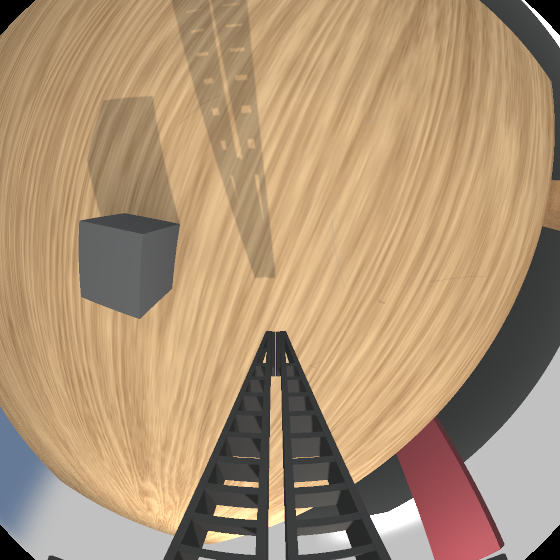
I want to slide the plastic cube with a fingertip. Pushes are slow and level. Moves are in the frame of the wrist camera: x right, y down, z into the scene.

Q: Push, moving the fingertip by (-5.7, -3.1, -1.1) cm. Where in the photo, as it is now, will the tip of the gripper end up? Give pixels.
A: (149, 268)

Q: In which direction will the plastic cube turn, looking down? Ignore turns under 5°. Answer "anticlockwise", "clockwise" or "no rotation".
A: no rotation

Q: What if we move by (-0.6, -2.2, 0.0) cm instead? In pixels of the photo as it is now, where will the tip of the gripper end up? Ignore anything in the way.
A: (262, 287)

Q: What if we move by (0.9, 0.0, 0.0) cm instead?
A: (296, 335)

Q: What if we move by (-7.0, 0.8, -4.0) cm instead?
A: (94, 367)

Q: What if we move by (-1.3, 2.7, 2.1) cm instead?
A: (253, 371)
